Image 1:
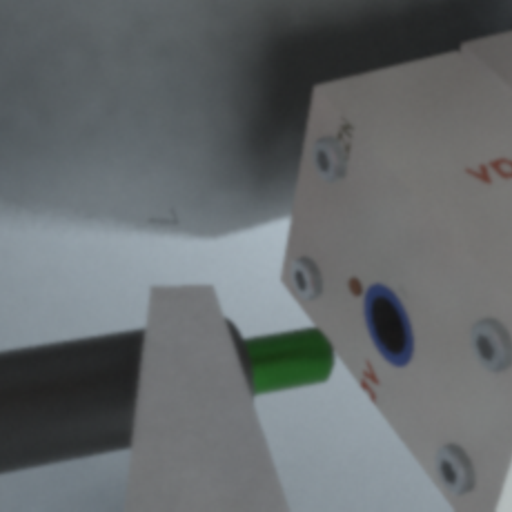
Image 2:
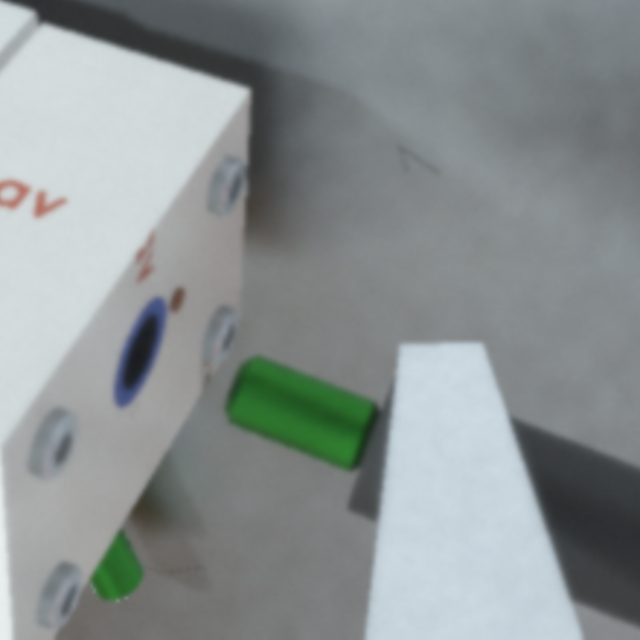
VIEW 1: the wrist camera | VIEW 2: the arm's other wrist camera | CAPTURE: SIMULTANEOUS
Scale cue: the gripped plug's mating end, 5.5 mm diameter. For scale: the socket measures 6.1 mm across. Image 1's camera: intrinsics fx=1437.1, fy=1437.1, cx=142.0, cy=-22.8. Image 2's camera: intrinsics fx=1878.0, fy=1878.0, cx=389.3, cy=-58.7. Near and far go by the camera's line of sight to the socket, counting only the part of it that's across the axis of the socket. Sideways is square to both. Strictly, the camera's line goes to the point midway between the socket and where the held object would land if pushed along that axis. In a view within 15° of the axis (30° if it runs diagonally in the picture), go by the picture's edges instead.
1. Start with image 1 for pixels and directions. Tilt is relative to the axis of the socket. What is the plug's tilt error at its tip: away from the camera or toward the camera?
The tip is off by 4° away from the camera.
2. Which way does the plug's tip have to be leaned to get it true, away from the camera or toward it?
Toward
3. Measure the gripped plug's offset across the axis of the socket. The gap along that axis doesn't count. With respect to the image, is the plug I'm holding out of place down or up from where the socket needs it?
down
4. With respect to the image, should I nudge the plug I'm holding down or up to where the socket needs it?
up
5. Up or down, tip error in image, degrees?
Down 7°
